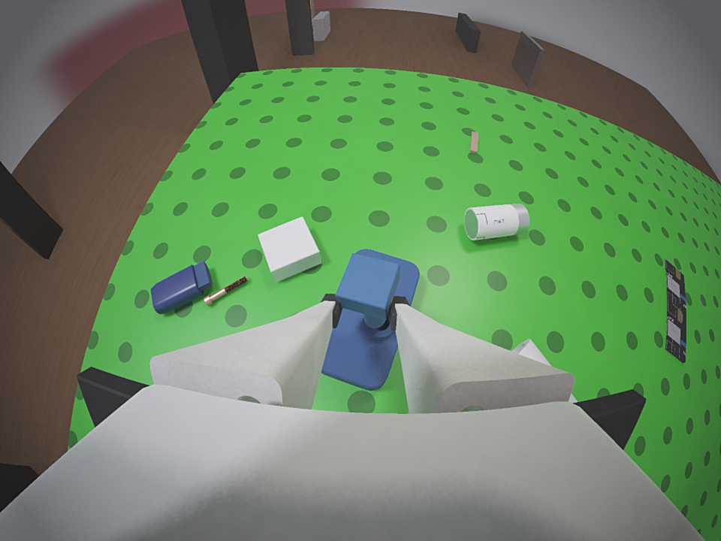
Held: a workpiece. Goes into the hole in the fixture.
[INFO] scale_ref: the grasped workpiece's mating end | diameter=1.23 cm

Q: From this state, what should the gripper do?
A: Tilt the workpiece's tail end 6.2° to the right, pivoting on its leading end. Move the workpiece 3.0 mm to the right. Then push it straight in.
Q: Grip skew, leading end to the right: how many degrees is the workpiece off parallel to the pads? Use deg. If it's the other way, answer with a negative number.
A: 6.1
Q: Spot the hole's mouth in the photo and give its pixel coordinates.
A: (379, 320)
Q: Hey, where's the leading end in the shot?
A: (374, 318)
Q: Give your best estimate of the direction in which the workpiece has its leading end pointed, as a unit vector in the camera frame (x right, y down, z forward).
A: [0.11, 0.49, 0.87]
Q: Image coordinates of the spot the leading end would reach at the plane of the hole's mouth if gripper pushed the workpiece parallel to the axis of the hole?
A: (374, 320)
